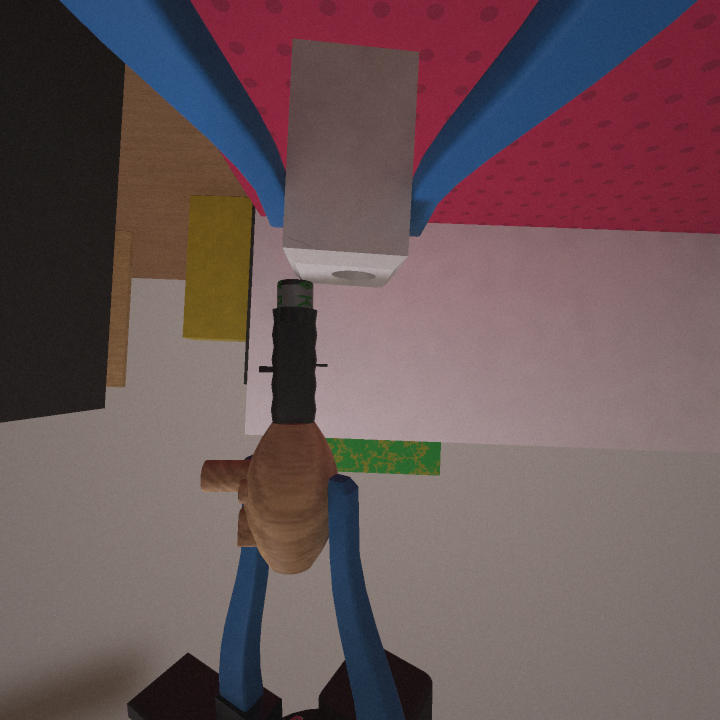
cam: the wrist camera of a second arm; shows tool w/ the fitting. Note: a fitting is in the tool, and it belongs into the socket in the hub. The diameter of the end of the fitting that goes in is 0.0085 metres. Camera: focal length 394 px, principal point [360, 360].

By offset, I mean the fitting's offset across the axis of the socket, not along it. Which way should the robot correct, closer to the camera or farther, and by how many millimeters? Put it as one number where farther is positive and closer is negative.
-12.1 mm
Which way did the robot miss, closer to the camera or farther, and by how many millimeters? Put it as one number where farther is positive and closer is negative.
+12.1 mm
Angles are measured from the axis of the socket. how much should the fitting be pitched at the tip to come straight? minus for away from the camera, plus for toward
+2.4°
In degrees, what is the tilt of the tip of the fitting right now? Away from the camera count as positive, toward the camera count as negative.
+2.4°
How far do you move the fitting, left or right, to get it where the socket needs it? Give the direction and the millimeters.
12.8 mm right
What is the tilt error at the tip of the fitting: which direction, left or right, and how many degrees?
Left, 2.2°
